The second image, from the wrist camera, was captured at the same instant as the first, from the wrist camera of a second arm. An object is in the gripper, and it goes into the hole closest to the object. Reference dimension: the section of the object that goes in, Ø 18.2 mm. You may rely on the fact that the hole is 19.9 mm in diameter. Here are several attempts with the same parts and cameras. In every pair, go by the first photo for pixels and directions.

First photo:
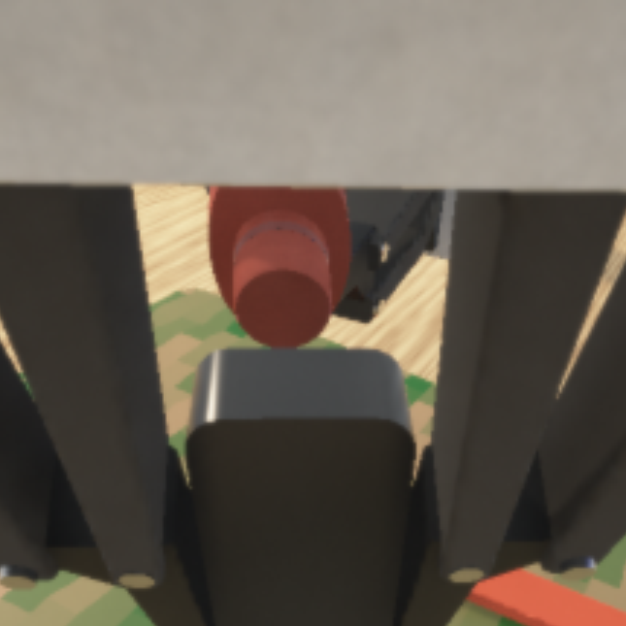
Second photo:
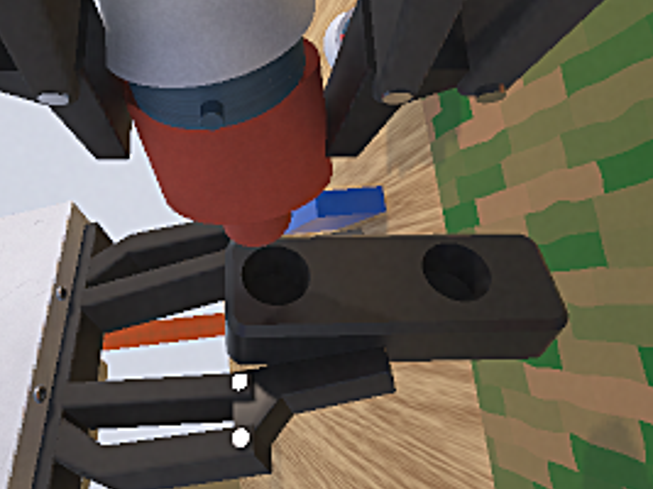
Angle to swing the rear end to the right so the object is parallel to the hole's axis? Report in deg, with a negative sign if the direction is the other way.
+2

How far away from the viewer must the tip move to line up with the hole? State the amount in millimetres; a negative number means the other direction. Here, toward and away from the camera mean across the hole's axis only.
+5.9

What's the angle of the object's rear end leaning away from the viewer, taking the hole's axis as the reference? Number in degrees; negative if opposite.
-11
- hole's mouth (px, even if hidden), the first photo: [291, 419]

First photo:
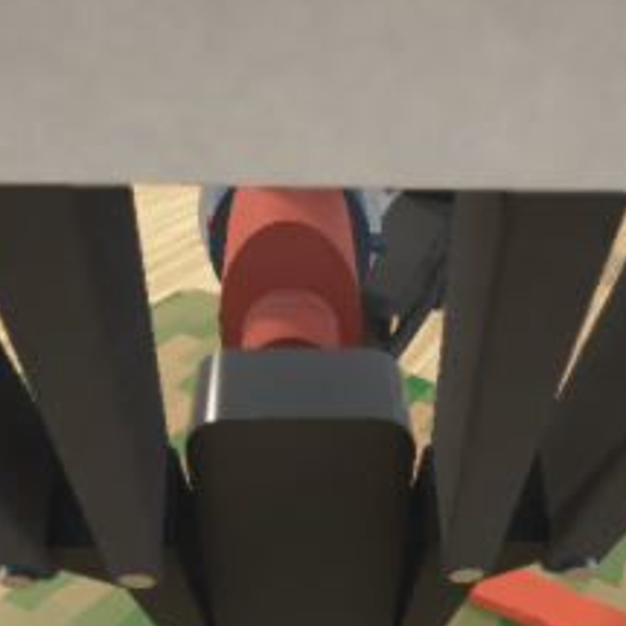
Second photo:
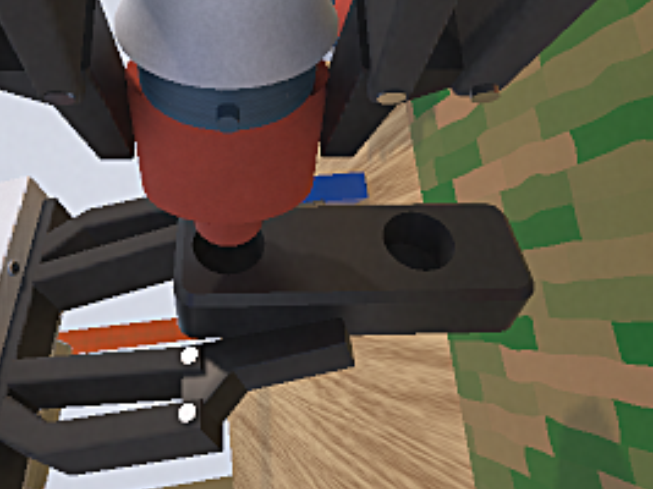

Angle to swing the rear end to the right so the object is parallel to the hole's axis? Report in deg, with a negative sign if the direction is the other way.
0

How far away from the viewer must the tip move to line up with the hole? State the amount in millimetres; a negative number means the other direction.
0.0

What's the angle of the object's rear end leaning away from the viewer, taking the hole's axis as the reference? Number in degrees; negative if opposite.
0
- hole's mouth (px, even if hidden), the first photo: [291, 419]

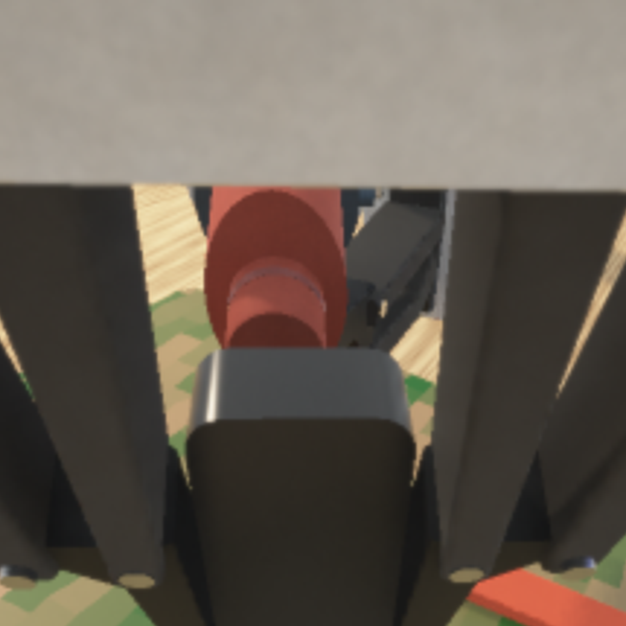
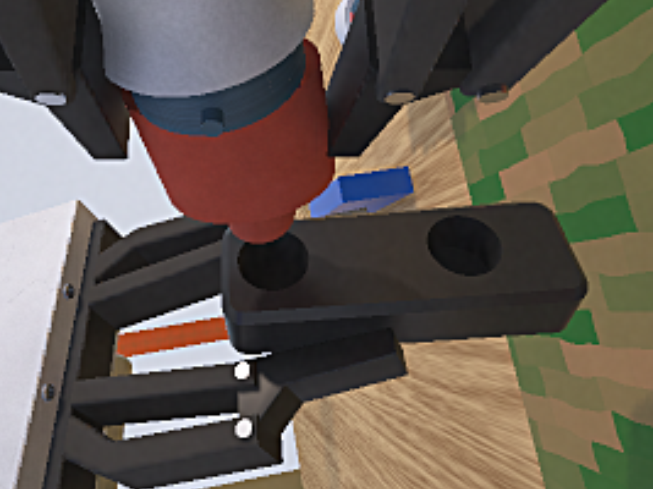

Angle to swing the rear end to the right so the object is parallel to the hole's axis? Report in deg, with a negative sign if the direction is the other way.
0

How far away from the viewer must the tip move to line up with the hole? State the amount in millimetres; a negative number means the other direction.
+1.8

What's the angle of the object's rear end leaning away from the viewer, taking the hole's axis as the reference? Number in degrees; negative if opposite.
-6
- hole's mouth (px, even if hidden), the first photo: [291, 419]

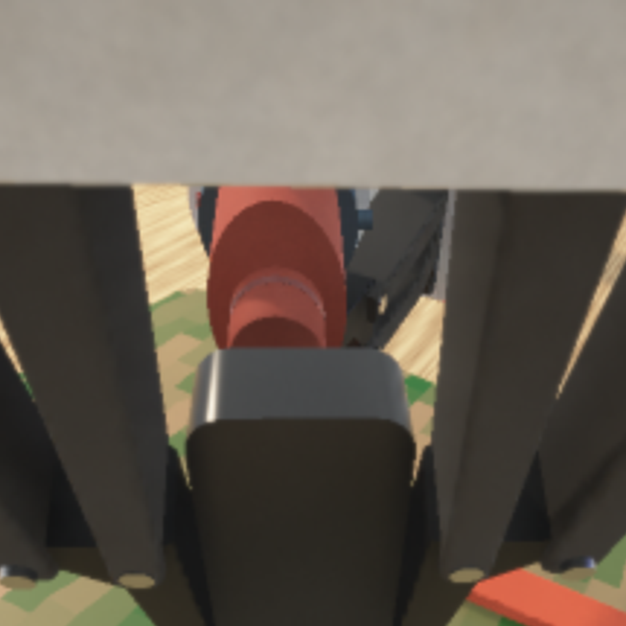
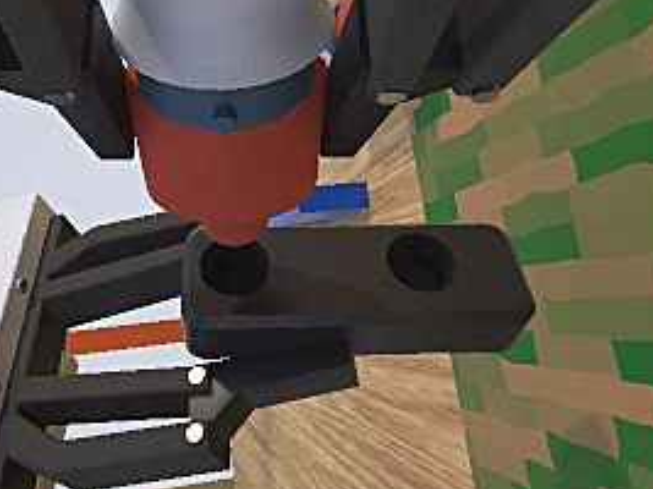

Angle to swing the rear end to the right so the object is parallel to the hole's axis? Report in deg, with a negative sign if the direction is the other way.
0

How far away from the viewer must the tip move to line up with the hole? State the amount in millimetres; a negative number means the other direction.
+0.1

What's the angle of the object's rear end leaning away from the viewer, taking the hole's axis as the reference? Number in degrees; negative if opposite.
-2
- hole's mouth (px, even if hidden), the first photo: [291, 419]

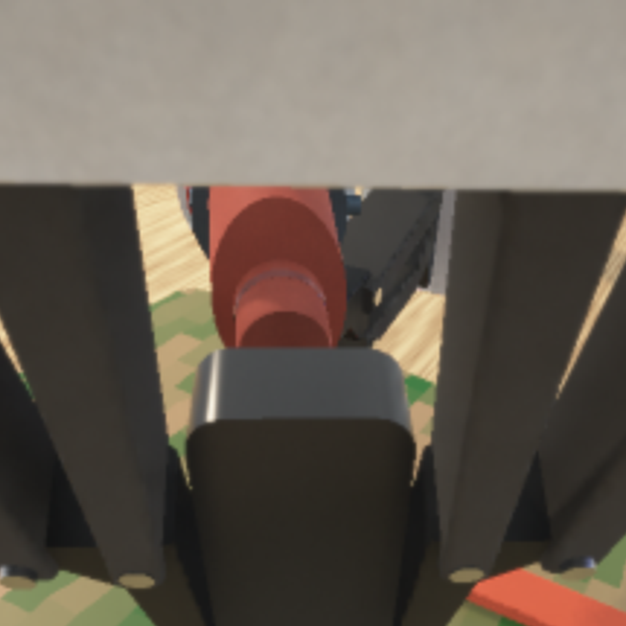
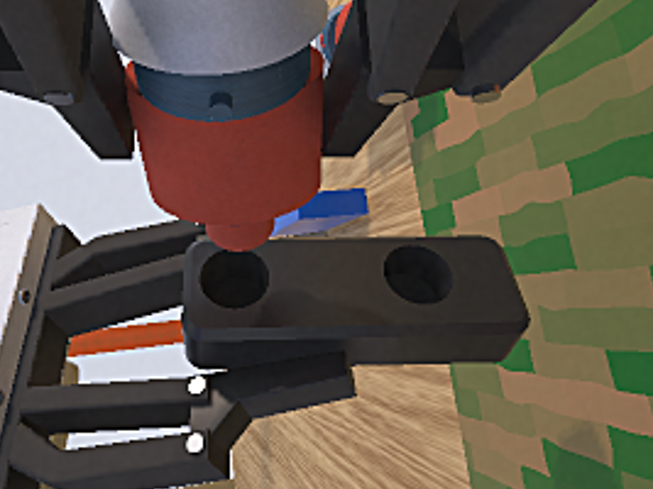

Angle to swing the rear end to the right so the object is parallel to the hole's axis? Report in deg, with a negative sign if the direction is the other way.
+4

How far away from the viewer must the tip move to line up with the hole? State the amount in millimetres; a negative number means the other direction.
-1.5

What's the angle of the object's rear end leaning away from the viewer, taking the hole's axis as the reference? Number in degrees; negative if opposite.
-4
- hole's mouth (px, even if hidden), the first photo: [291, 419]

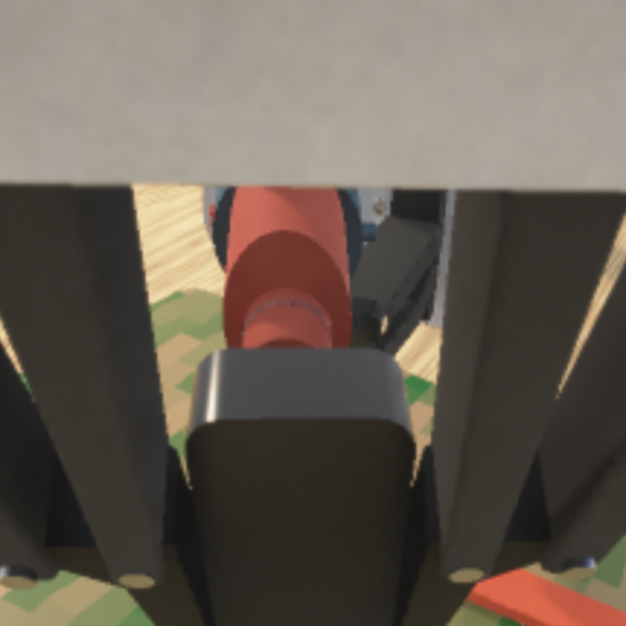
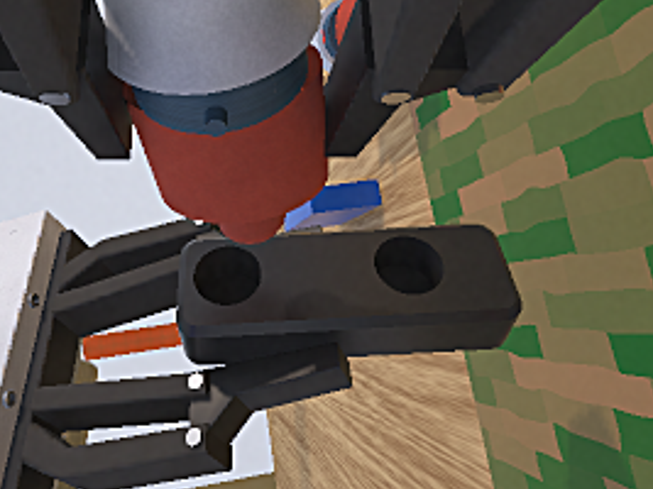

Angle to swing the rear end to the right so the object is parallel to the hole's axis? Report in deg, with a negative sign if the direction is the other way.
0

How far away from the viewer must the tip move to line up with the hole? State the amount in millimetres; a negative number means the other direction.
-8.5

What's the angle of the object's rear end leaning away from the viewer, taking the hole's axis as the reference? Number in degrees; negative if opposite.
-5
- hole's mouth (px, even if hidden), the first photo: [291, 419]
